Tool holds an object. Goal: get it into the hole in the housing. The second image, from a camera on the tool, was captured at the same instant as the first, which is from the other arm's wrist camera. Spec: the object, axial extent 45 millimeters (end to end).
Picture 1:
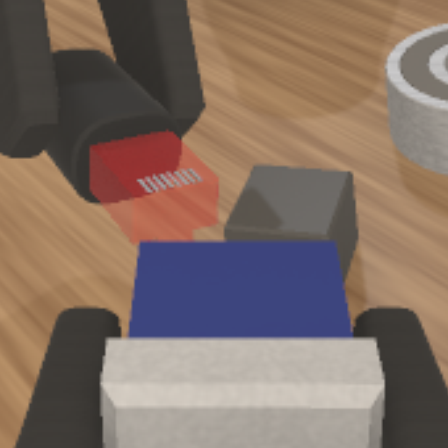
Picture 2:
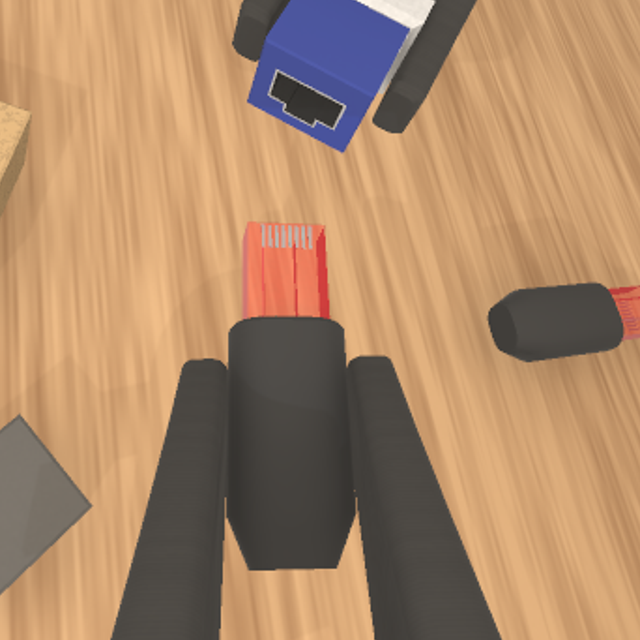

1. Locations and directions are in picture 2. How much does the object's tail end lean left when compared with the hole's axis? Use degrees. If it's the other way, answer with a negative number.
-28
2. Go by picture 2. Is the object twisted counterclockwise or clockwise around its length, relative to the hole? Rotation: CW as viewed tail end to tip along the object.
Counterclockwise
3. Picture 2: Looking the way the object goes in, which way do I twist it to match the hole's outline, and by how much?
Clockwise, 2°
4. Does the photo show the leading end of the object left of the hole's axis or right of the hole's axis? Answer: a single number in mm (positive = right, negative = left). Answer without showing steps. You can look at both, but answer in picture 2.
+7.0
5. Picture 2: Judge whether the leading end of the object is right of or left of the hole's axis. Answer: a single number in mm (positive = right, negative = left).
+7.0
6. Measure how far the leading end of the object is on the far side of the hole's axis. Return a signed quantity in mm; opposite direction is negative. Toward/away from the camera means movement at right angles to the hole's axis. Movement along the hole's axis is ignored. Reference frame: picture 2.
+1.1
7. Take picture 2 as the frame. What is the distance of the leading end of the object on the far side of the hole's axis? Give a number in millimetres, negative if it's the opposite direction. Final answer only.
+1.1
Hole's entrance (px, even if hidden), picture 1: (236, 317)
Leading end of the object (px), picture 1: (177, 212)
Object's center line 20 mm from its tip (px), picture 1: (115, 143)
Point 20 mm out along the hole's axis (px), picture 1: (233, 213)
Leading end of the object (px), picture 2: (282, 231)
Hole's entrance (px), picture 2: (305, 100)
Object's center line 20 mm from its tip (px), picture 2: (286, 364)
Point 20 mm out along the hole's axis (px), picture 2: (251, 193)
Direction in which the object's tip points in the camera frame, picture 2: [-0.02, -0.87, 0.49]
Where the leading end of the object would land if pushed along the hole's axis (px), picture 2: (340, 124)
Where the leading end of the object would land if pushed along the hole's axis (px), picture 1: (169, 328)
